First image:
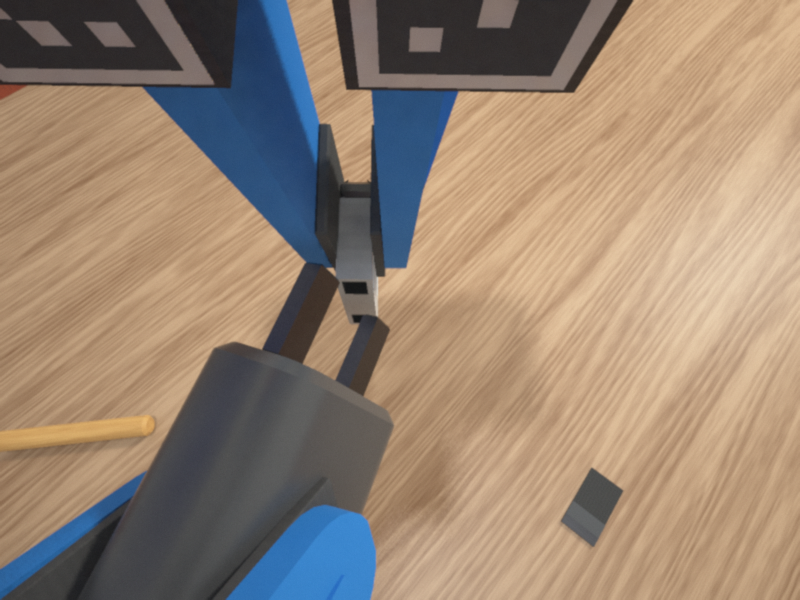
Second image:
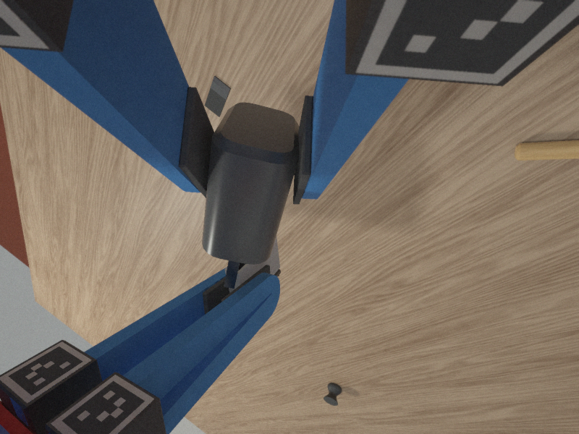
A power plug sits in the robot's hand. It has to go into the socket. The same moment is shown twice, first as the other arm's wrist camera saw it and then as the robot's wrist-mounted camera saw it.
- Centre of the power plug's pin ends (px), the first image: [353, 297]
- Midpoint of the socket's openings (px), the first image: [359, 305]
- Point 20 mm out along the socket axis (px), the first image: [356, 391]
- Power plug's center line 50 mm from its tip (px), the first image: [236, 561]
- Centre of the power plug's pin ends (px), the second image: [235, 262]
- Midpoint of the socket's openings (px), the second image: [252, 251]
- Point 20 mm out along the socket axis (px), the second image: [246, 212]
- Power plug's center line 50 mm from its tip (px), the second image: [256, 155]
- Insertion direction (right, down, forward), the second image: [0.08, 0.88, 0.46]
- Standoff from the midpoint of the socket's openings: 2.7 mm
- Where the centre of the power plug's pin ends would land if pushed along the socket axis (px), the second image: [236, 267]
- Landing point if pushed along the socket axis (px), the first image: [354, 285]
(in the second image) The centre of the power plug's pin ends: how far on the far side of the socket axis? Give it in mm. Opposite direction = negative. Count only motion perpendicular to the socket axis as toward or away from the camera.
-9.5
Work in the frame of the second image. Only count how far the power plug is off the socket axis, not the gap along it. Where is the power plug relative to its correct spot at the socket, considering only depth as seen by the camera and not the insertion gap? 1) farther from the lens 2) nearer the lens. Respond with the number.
2
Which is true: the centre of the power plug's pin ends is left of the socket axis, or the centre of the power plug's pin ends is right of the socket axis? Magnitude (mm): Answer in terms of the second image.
Left, 8.1 mm
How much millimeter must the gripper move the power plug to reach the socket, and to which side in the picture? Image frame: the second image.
8.1 mm to the right
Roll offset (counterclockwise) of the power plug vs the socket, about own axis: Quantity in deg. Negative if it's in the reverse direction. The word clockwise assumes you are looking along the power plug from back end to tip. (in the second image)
27
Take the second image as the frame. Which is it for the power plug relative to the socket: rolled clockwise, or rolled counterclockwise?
Counterclockwise
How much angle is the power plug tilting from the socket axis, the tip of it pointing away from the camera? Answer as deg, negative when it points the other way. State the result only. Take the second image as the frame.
14
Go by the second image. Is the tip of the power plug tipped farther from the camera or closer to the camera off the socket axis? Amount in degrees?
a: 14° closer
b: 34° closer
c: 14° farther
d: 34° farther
c
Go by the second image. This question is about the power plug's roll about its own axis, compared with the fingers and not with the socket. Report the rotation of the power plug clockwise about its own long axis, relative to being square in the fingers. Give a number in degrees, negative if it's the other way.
2
